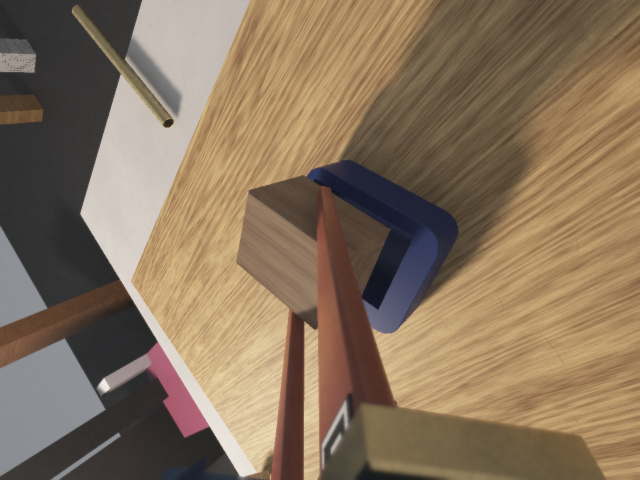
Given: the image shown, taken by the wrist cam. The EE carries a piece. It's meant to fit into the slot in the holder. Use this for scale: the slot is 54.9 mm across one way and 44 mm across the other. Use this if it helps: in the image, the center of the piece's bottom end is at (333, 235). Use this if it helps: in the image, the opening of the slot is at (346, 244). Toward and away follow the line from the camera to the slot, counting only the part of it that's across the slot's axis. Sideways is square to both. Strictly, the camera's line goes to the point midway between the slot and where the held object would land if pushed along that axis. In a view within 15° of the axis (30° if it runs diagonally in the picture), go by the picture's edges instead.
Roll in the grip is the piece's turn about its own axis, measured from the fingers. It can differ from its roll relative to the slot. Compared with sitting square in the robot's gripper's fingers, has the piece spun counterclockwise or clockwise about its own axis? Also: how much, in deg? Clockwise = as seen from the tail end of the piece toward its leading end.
0.8° counterclockwise

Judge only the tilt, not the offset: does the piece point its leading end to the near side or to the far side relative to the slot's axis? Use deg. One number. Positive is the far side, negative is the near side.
-1.8

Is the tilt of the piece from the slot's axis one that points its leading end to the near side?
yes

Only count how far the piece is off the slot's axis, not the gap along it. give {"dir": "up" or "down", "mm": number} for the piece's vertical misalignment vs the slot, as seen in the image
{"dir": "up", "mm": 7}

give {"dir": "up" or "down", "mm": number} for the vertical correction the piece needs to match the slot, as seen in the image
{"dir": "down", "mm": 7}
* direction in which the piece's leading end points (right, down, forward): [0.64, -0.30, 0.71]
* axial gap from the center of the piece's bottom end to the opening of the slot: 8 mm
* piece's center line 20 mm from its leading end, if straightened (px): (306, 249)
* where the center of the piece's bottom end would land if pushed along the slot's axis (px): (343, 229)
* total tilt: 2.4°
